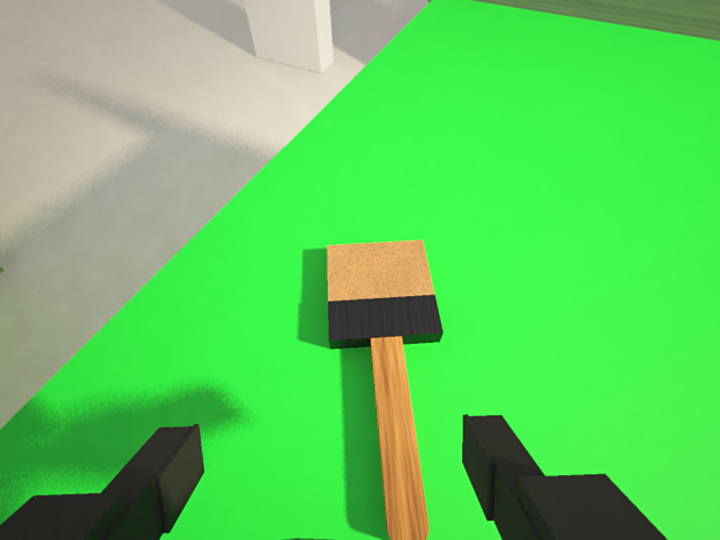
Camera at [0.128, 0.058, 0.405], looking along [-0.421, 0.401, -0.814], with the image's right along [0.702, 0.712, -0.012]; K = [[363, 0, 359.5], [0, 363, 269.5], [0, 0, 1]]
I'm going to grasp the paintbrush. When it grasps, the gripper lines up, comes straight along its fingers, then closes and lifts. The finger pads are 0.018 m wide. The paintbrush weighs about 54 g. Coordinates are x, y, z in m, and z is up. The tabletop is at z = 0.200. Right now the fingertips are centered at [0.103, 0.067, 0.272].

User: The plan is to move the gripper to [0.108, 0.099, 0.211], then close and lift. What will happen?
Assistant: It's held firmly, and lifts cleanly.

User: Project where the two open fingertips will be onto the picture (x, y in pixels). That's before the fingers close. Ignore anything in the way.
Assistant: [308, 426] and [481, 420]

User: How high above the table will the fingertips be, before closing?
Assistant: 0.011 m

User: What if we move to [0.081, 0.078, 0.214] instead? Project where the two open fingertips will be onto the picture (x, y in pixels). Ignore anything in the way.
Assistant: [242, 417] and [415, 411]

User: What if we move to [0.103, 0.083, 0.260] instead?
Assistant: [251, 420] and [480, 412]

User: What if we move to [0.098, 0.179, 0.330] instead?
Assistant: [429, 145] and [688, 137]

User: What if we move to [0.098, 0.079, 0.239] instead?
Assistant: [250, 430] and [453, 422]

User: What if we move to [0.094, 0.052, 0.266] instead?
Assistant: [154, 462] and [409, 452]

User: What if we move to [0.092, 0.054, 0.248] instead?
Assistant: [178, 462] and [404, 453]
